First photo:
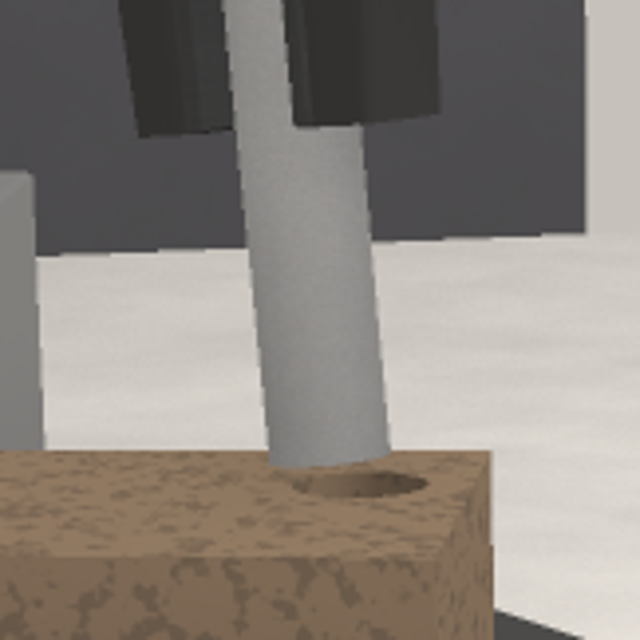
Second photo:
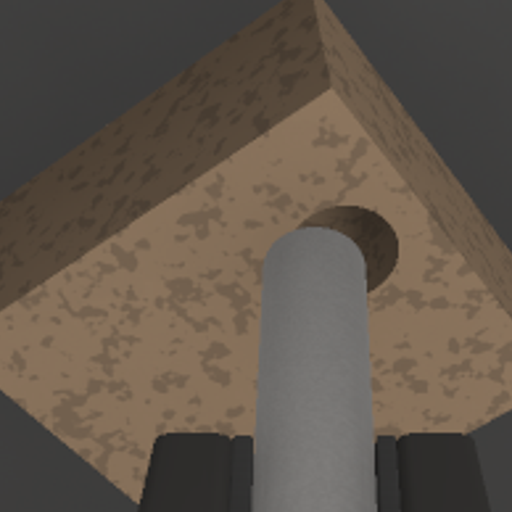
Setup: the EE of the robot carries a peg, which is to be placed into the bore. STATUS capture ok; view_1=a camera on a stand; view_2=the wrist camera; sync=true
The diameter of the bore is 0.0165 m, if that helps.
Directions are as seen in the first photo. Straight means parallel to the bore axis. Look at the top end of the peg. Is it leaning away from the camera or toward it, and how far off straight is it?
Away from the camera, 3 degrees
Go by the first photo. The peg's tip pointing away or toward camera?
toward
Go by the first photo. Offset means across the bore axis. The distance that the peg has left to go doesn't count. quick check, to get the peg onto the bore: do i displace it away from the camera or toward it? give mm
toward the camera, 2.6 mm
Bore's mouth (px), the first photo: (360, 484)
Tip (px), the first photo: (330, 457)
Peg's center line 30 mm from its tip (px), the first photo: (305, 206)
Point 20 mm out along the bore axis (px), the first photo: (356, 318)
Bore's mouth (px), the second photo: (342, 254)
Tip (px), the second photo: (314, 269)
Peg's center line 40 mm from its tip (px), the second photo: (314, 465)
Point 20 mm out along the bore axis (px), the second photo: (358, 339)
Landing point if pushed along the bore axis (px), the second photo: (312, 258)
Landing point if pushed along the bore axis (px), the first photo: (330, 481)
